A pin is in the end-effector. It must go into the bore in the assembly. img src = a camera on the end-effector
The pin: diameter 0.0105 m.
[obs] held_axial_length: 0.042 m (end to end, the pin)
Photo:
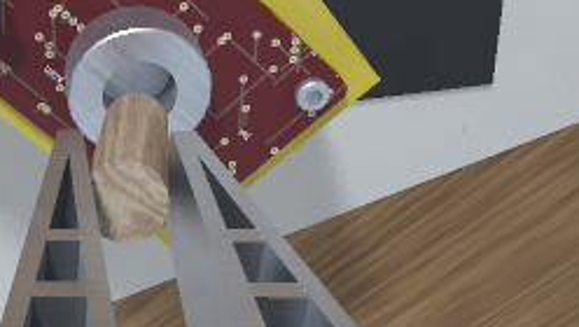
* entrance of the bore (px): (140, 94)
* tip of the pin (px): (136, 124)
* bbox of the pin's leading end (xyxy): [104, 93, 168, 155]
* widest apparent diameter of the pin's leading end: 65 px
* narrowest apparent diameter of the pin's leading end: 62 px
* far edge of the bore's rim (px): (147, 126)
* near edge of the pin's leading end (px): (129, 93)
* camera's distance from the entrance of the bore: 16.5 cm
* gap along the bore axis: 9.9 mm
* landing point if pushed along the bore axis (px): (128, 95)
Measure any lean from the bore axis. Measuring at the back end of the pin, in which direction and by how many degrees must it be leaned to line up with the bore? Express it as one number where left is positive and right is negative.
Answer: -5°
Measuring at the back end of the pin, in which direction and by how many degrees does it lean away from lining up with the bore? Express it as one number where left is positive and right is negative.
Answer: +5°
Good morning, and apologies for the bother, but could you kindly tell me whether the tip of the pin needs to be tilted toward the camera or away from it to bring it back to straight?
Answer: Toward
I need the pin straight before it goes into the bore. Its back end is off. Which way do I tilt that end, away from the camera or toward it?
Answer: Away from the camera.
